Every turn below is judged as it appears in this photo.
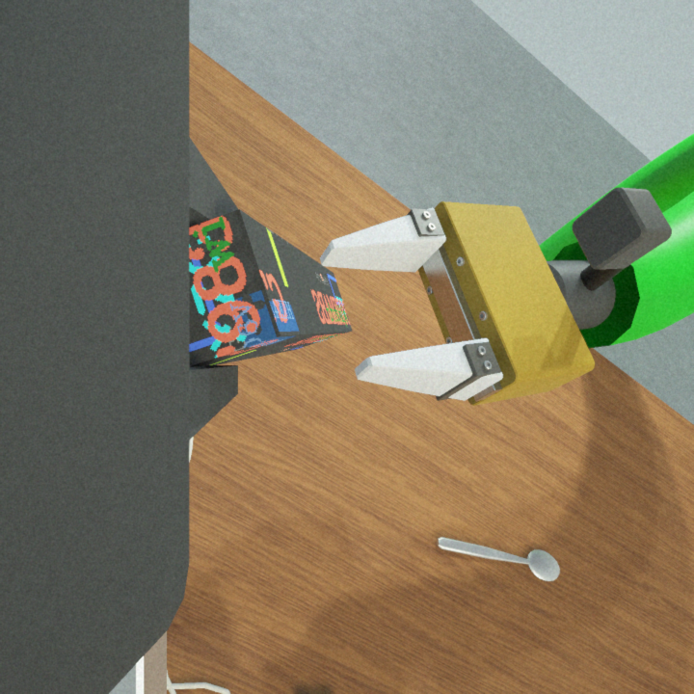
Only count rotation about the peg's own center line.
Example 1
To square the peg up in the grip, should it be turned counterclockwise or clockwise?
clockwise

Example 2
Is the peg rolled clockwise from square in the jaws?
no
